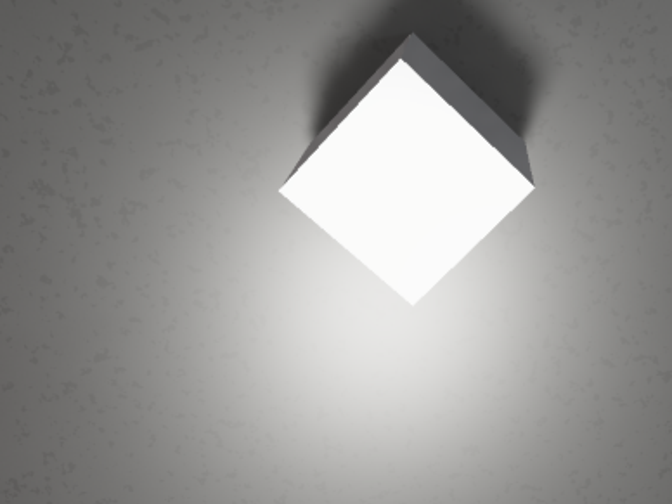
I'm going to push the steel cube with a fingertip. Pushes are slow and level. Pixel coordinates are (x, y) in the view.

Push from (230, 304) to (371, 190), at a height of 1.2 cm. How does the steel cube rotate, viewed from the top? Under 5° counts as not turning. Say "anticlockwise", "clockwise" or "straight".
straight
